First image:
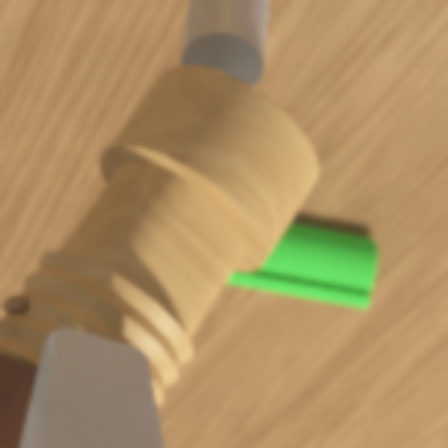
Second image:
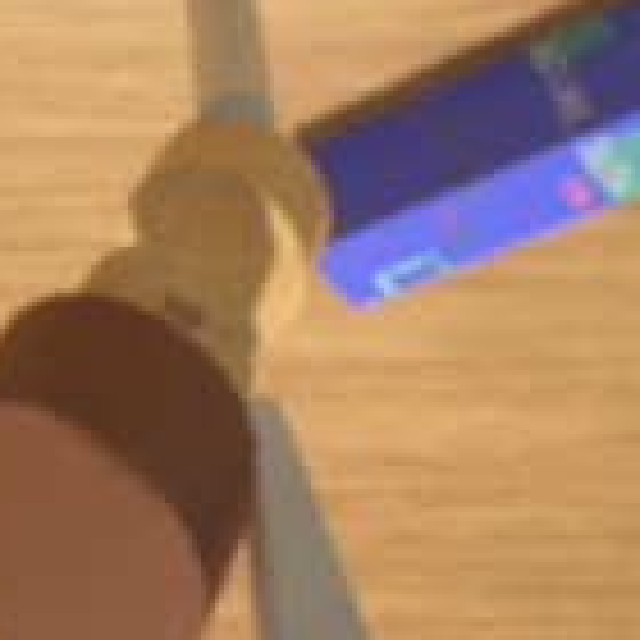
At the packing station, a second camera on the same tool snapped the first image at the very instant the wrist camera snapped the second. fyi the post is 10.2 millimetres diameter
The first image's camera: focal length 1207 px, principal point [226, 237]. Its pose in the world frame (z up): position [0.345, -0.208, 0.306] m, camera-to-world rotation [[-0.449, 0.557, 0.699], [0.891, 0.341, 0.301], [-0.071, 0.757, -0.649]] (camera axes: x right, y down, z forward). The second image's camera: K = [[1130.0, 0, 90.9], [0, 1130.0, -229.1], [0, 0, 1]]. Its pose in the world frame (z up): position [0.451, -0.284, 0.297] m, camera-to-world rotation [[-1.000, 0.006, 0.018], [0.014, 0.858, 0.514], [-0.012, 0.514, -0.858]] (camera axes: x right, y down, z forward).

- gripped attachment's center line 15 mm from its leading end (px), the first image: [169, 228]
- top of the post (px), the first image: [222, 65]
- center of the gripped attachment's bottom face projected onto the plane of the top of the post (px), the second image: [233, 135]
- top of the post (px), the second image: [236, 120]
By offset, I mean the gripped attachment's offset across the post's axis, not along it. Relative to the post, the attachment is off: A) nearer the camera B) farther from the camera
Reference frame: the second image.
B
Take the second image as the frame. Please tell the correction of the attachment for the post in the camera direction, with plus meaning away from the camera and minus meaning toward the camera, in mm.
-3 mm
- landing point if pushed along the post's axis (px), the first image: [242, 75]
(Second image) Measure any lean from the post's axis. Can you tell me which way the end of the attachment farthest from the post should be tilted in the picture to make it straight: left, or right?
Right
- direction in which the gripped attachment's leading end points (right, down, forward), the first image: [0.51, -0.77, 0.39]
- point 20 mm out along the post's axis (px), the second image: [253, 258]
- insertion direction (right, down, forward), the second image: [0.01, -0.51, 0.86]
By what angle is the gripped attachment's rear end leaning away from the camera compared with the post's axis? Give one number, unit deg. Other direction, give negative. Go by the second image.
-22
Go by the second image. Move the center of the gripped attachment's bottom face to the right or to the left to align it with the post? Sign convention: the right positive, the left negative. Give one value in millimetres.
1
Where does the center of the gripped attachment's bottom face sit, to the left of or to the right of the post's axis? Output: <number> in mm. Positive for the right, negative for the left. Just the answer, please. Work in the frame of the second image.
-1
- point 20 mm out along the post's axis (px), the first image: [208, 186]
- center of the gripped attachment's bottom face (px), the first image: [237, 130]
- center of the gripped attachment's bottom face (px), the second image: [240, 197]
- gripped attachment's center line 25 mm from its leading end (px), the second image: [171, 325]
